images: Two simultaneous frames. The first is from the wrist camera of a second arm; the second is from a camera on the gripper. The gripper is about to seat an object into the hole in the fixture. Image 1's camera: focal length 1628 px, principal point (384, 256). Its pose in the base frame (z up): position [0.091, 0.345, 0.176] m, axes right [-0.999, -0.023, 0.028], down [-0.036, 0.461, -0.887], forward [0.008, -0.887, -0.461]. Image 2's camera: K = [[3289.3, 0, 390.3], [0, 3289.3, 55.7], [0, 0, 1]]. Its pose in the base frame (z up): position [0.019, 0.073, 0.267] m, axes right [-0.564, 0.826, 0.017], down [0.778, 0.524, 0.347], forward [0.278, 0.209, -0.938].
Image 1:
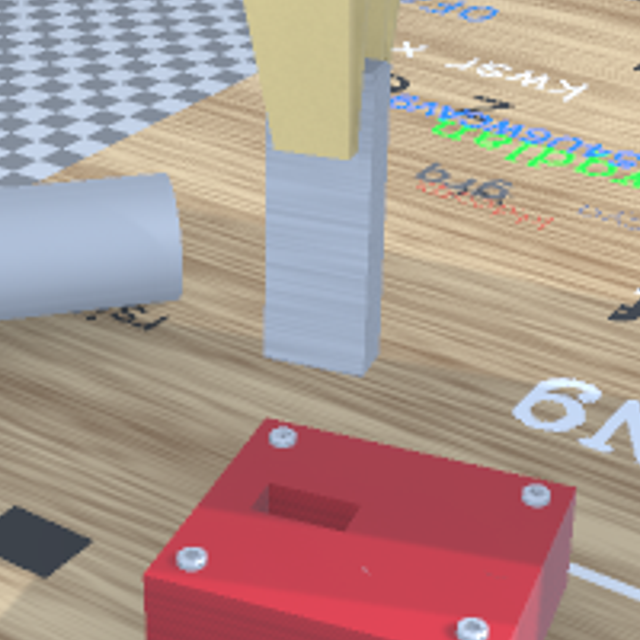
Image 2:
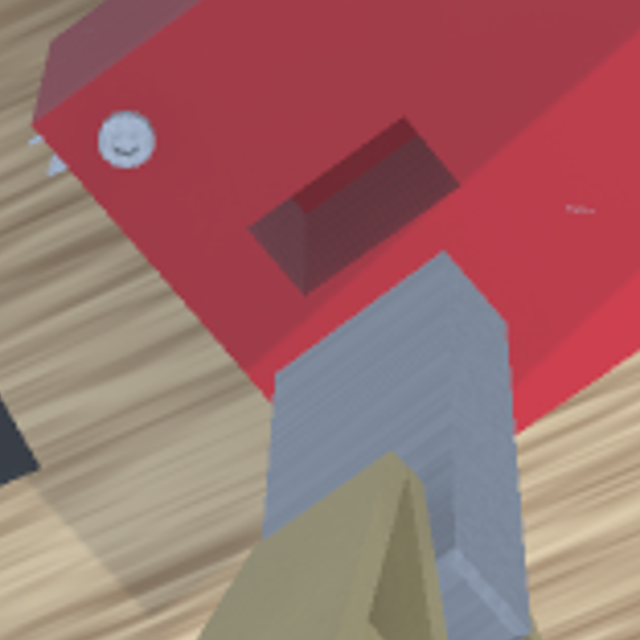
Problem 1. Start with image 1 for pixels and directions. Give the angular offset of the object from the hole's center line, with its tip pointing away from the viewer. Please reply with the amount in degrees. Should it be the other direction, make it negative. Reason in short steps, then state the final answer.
Tip at (321, 358)
30 mm back along its center line: (326, 176)
If it were straight, that would be at (324, 178)
The difference has a component of 2.4 px away from the viewer
At about 2.94 px/mm, that's 2.4 / 2.94 = 0.8 mm
Its rear end leans asin(0.8 / 30) = 2° that way, so its tip points toward the viewer
Answer: -2
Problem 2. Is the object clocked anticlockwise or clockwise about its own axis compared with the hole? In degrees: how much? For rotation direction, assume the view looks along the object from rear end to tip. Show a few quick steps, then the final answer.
Across its tip, its midline runs from (277, 349) to (366, 367)
Matched to the hole, that would run from (278, 349) to (366, 368)
So it's rolled about 1° anticlockwise
Answer: anticlockwise, 1°
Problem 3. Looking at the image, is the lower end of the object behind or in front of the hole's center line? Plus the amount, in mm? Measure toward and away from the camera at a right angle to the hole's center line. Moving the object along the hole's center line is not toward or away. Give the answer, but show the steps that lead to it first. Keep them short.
Image 1: tip at (321, 358), hole at (305, 507)
Image 2: tip at (390, 344), hole at (353, 207)
Let g be the gap along the axis, d the offset away from image 1's camera, and s the offset to the right in image 1
s ≈ 2.3 mm
In image 1 it looks 22.1 mm out along the axis: 0.81 g + 0.59 d = 22.1
In image 2 it looks 2.5 mm across the axis (right is positive): -0.85 d + 0.53 s = 2.5
Solving: g = 28.4 mm, d = -1.5 mm
Answer: in front, 1.5 mm
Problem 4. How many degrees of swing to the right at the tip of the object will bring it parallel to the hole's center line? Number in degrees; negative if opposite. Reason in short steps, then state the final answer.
Tip at (321, 358)
30 mm back along its center line: (326, 176)
If it were straight, that would be at (324, 178)
The difference has a component of 2.4 px to the right
At about 7.01 px/mm, that's 2.4 / 7.01 = 0.3 mm
Its rear end leans asin(0.3 / 30) = 1° that way, so its tip points to the left
Answer: 1
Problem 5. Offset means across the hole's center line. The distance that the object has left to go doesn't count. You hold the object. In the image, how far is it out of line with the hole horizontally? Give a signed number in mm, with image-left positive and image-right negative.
-2.3 mm
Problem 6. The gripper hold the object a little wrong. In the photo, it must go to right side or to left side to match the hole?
Left side
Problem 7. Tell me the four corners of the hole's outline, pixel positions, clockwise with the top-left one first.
(268, 482), (361, 505), (344, 532), (249, 509)
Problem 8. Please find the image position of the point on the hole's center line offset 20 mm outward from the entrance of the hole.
(306, 401)
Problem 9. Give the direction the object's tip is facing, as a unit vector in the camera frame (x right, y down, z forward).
[-0.04, 0.90, 0.44]
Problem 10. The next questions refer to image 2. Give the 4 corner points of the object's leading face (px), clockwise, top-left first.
(288, 371), (442, 258), (492, 317), (339, 429)
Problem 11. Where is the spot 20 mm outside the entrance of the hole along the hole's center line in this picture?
(355, 310)
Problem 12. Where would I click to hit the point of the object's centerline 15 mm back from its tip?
(390, 433)
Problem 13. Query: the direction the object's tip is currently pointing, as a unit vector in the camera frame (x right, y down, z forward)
[0.00, -0.32, 0.95]
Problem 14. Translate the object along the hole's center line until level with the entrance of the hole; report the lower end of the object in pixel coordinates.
(384, 193)
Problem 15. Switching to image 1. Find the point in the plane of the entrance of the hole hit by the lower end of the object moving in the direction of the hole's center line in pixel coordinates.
(320, 513)
